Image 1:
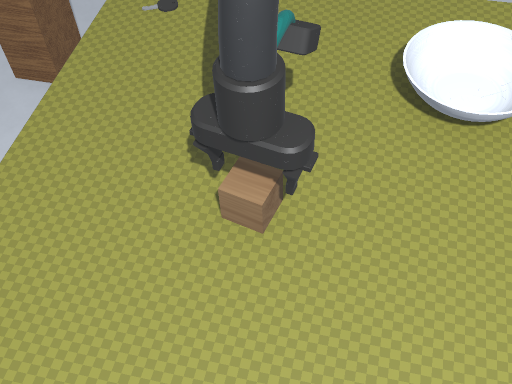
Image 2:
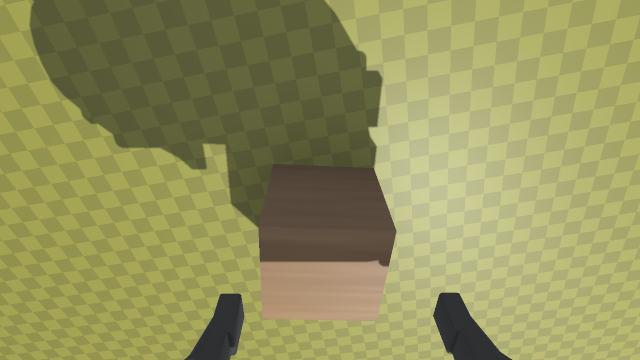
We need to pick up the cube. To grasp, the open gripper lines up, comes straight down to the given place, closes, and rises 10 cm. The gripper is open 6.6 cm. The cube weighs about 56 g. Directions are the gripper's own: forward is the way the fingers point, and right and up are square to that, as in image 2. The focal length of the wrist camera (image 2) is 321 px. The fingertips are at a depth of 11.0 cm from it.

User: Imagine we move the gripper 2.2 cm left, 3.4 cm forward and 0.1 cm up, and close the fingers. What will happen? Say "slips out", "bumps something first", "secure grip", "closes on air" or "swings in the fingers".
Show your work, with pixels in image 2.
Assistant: Open fingertips: (205, 237) and (359, 238)
Their height above the table: 2.0 cm
Way in: a finger hits the cube at (369, 292).
Answer: bumps something first

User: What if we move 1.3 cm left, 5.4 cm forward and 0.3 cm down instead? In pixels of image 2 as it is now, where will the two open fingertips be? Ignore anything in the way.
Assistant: (238, 218) and (372, 218)

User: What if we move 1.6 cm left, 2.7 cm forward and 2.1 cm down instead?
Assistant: (222, 286) and (370, 286)

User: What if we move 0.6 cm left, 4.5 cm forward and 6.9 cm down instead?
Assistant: (259, 322) and (375, 321)

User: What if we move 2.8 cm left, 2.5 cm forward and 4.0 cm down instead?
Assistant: (200, 319) and (341, 318)

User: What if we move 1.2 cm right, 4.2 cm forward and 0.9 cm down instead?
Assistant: (287, 244) and (427, 244)

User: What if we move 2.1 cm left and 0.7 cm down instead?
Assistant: (185, 318) and (374, 317)
